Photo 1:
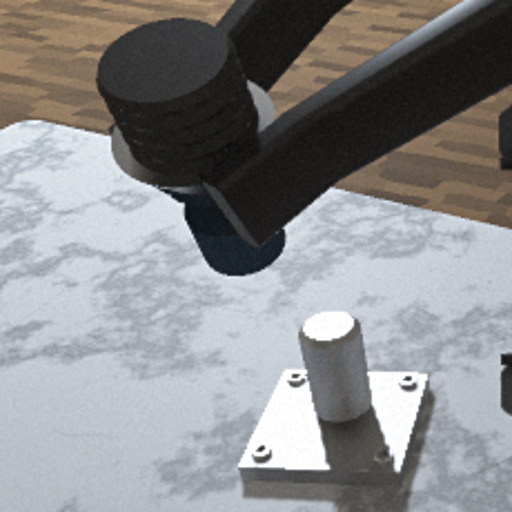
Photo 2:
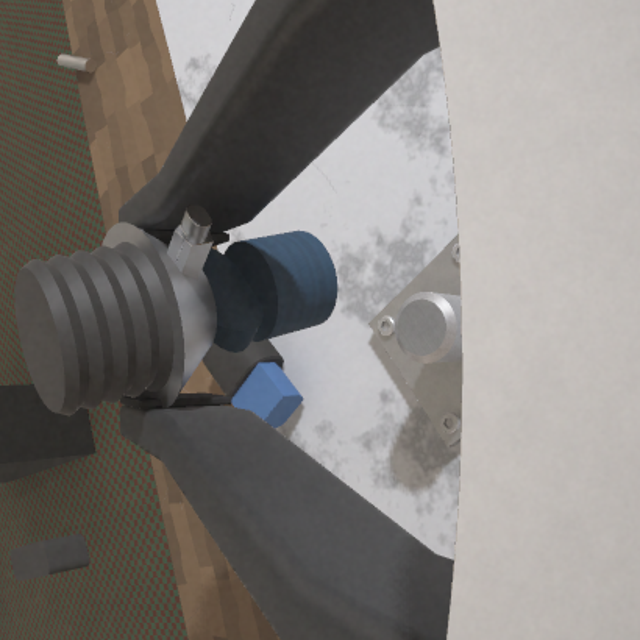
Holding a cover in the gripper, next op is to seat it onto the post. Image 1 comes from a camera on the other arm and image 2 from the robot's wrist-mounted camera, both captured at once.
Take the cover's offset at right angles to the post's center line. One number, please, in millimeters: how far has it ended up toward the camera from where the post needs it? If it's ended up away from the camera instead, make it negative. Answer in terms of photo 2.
-15 mm

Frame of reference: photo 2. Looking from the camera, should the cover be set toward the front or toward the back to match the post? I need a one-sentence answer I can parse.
It should be set toward the front.

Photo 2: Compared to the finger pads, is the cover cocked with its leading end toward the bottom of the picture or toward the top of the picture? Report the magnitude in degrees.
Up, 13°

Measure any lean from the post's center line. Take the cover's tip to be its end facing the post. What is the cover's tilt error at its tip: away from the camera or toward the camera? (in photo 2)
The tip is off by 13° toward the camera.

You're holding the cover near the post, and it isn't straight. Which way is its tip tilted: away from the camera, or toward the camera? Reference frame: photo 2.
toward

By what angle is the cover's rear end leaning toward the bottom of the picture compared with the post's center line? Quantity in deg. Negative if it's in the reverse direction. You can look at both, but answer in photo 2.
14

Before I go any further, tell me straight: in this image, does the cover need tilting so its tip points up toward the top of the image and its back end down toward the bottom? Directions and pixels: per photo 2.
No
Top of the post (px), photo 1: (328, 325)
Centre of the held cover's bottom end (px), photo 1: (245, 244)
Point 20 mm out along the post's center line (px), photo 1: (317, 268)
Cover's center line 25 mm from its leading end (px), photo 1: (217, 182)
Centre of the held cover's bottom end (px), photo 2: (306, 278)
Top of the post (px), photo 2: (421, 327)
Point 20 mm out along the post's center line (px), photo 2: (381, 326)
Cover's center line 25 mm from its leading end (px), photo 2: (215, 298)
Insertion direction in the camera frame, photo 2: [0.77, 0.00, 0.64]
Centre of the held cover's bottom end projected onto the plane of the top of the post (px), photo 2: (374, 286)
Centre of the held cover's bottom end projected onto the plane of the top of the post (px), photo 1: (265, 332)

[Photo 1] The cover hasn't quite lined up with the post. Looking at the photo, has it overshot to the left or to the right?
It has overshot to the left.

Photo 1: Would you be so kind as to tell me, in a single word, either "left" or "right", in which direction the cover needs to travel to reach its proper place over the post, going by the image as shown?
right
